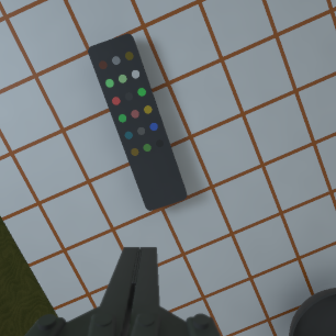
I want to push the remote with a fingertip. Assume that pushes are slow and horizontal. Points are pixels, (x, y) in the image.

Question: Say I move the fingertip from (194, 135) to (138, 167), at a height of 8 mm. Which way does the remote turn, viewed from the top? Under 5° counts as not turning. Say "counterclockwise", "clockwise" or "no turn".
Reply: clockwise
